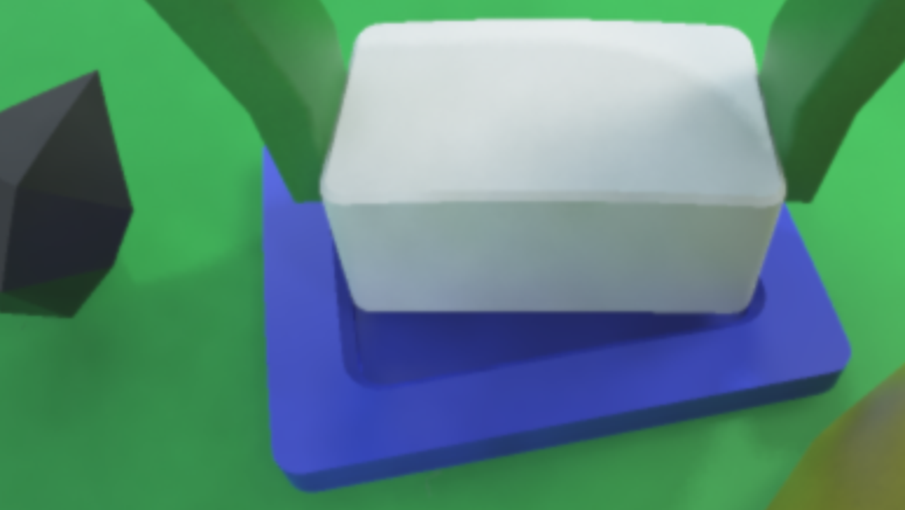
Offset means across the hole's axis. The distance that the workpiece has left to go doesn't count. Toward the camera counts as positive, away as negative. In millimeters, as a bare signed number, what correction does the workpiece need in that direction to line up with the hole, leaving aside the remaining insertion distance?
3.3
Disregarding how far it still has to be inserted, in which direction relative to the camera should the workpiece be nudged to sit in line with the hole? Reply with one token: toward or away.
toward
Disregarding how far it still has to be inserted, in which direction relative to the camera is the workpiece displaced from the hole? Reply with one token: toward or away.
away
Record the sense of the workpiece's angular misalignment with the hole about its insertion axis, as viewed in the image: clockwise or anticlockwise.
clockwise
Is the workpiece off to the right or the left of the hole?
It's off to the right.
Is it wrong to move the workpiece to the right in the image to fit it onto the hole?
Yes
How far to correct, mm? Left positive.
2.1 mm
